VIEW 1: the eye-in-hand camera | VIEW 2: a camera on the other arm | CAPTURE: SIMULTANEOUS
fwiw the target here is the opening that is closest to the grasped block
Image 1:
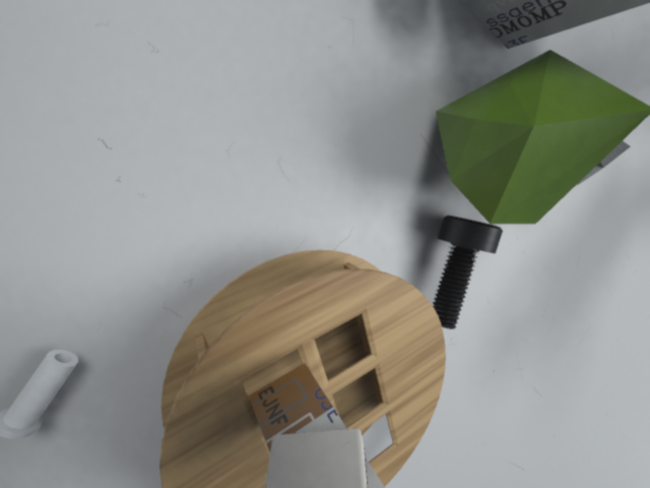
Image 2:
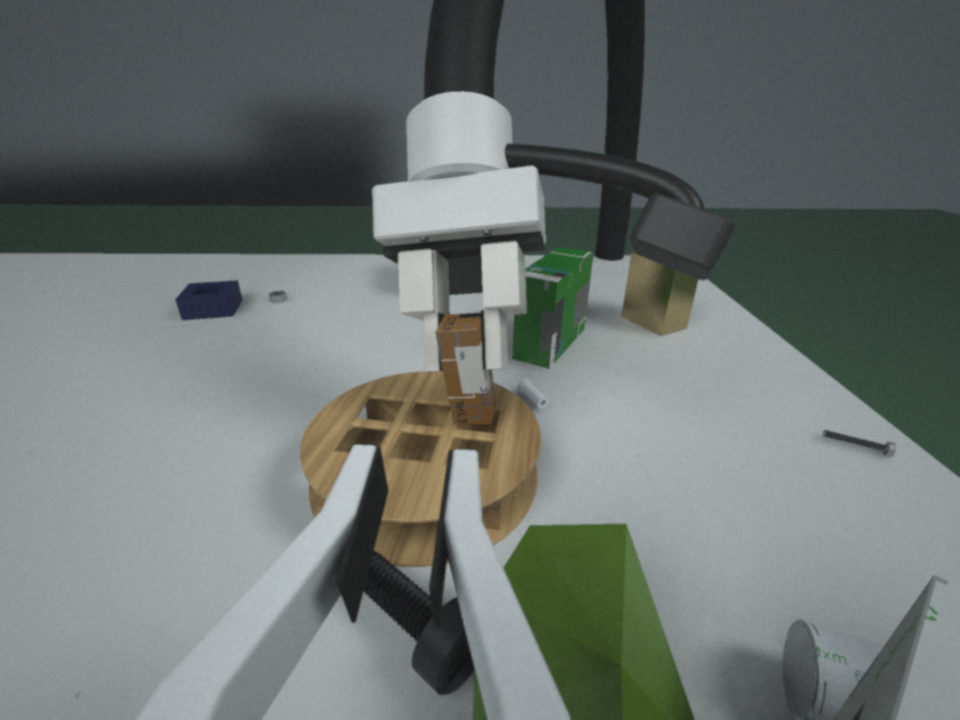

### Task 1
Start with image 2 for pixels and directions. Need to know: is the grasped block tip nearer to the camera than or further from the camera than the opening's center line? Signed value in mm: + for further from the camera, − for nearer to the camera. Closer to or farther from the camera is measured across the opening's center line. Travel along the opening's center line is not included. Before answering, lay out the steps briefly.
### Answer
Image 2: tip at (475, 413), opening at (478, 418)
Image 1: tip at (284, 396), opening at (279, 387)
Let g be the gap along the axis, d the offset away from image 2's camera, and s the offset to the right in image 2
s ≈ -1.9 mm
In image 2 it looks 2.7 mm out along the axis: 0.81 g + 0.58 d = 2.7
In image 1 it looks 0.1 mm across the axis (right is positive): -0.99 d - 0.11 s = 0.1
Solving: g = 3.3 mm, d = 0.1 mm
So: 0.1
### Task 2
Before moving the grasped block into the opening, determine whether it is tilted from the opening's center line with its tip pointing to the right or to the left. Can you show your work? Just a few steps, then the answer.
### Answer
Tip at (475, 413)
50 mm back along its center line: (462, 336)
If it were straight, that would be at (476, 336)
The difference has a component of 13.4 px to the left
At about 1.87 px/mm, that's 13.4 / 1.87 = 7.2 mm
Its rear end leans asin(7.2 / 50) = 8° that way, so its tip points to the right
So: right
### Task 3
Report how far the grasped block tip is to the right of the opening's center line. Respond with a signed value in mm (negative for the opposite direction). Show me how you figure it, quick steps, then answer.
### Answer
Tip at (475, 413), opening at (478, 418)
Gap along the axis ≈ 3.3 mm
Pushed straight in, it lands at (475, 418)
Its miss has a component of 3.3 px to the left
Scale that way ≈ 1.7 px/mm
Offset = 3.3 / 1.7 = 1.9 mm
So: -1.9
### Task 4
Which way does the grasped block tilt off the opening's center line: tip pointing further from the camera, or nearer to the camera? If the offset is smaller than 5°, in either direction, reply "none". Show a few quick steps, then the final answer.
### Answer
If it were straight, the grasped block would be seen about 55° from end-on
It's seen about 56° from end-on
Its rear end leans 56 - 55 = 1° further from the camera, so its tip points nearer to the camera
So: none
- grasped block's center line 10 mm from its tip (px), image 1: (295, 418)
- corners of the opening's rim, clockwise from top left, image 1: (241, 381), (298, 349), (313, 393), (261, 425)
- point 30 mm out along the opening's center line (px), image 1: (312, 453)
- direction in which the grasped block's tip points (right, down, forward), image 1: [-0.48, -0.35, 0.80]
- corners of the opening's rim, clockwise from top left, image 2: (463, 405), (500, 409), (495, 431), (456, 427)
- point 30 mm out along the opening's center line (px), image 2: (479, 374)
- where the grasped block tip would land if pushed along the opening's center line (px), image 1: (281, 391)
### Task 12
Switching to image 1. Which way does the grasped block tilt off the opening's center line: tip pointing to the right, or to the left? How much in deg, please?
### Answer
0°
